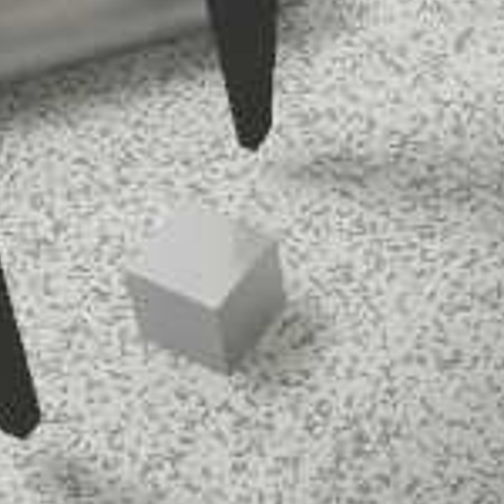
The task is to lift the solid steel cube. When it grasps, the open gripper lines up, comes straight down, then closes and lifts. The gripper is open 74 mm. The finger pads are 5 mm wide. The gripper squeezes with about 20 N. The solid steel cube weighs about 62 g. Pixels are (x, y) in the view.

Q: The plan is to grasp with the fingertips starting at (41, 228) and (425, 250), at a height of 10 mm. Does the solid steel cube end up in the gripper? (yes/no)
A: no
